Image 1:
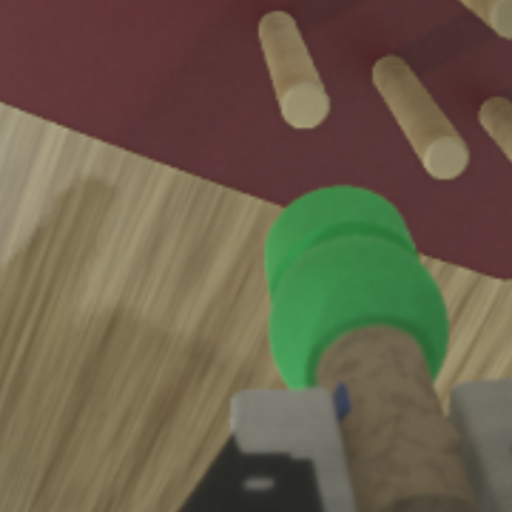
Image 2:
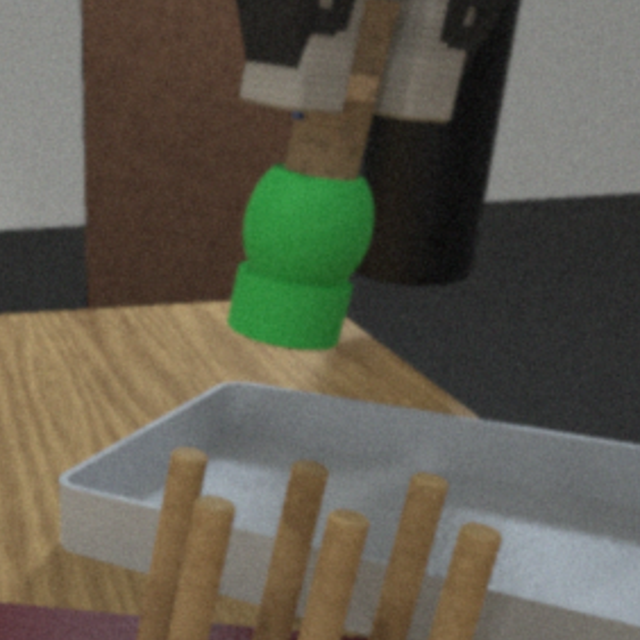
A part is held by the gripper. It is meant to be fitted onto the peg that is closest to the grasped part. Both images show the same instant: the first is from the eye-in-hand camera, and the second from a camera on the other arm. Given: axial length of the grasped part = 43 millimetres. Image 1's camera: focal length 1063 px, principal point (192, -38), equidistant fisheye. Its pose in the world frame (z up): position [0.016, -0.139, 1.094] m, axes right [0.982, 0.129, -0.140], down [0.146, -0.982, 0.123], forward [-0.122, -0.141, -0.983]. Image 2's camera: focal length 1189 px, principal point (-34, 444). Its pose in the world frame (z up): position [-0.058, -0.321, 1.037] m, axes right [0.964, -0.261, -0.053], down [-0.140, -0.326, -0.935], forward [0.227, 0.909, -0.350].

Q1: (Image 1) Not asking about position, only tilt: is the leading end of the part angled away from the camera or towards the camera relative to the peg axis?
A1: Towards

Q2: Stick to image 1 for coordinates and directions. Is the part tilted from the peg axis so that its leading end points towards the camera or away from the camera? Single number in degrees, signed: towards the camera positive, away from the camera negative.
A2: 2

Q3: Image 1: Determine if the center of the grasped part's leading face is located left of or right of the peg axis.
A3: Left

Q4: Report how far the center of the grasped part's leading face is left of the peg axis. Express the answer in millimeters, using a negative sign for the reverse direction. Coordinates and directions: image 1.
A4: 2.0

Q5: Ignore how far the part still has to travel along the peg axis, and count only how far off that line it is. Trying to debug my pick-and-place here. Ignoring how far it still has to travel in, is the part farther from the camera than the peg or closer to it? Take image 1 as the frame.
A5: Farther

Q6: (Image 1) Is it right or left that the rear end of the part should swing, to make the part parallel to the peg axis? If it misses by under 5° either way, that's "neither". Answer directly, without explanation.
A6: neither

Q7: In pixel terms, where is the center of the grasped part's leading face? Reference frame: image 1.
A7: (336, 250)

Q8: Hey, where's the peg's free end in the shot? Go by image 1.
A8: (305, 107)

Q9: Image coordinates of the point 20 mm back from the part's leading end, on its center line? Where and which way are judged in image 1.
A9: (367, 359)

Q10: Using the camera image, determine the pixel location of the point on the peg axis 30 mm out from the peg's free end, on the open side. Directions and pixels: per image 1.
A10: (341, 203)

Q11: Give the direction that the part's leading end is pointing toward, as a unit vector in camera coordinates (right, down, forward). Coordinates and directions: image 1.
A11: [-0.01, -0.22, 0.97]

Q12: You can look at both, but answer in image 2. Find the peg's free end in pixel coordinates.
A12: (216, 501)

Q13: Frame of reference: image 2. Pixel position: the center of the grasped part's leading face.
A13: (281, 333)

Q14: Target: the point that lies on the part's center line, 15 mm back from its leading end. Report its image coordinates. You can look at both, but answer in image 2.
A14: (307, 223)

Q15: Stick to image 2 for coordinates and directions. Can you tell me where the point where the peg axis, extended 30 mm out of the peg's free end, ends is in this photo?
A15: (256, 304)

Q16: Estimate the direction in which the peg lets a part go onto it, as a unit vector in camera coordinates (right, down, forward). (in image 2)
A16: [-0.11, 0.93, 0.35]

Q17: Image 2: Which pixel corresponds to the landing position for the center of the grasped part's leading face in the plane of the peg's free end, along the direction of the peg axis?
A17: (241, 519)

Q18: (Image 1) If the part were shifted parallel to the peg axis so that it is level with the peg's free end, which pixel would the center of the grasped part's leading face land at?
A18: (305, 154)

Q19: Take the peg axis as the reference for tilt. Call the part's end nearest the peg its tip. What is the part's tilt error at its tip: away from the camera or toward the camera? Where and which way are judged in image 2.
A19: The tip is off by 2° away from the camera.

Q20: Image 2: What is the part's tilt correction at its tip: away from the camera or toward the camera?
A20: The tip needs 2° toward the camera.
